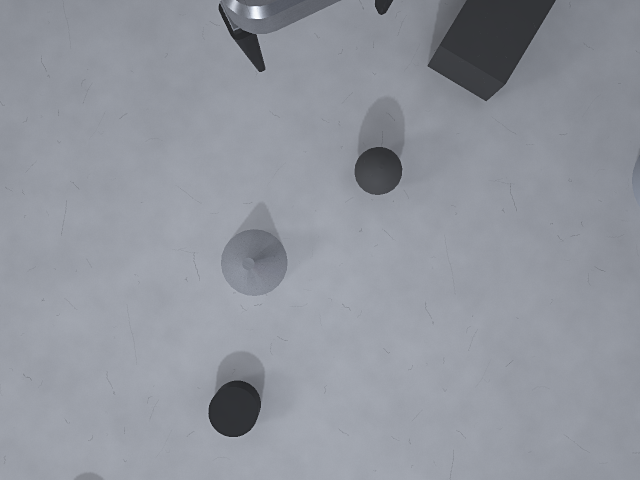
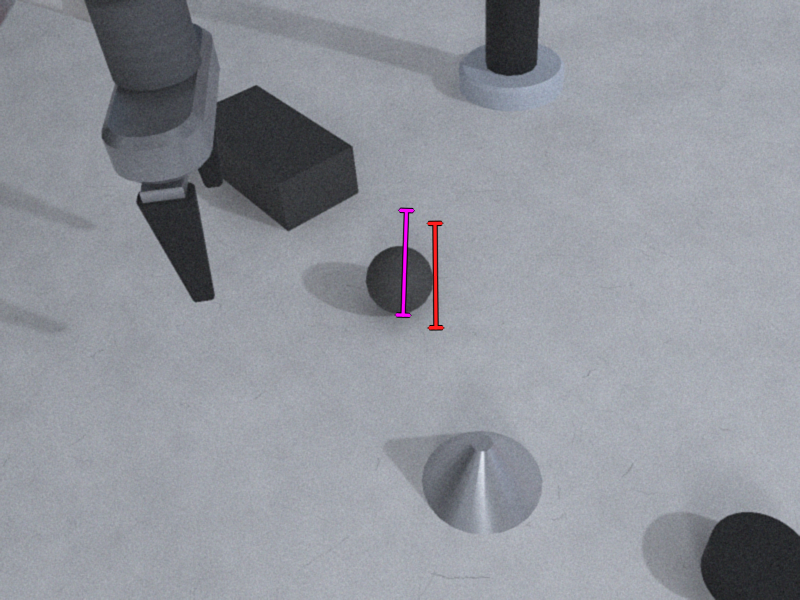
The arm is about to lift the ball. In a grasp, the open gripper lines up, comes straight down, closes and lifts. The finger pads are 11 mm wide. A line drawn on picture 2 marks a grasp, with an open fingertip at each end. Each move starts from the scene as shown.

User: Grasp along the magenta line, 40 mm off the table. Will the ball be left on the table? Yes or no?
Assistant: Yes

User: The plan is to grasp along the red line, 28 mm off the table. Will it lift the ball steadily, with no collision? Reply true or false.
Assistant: false
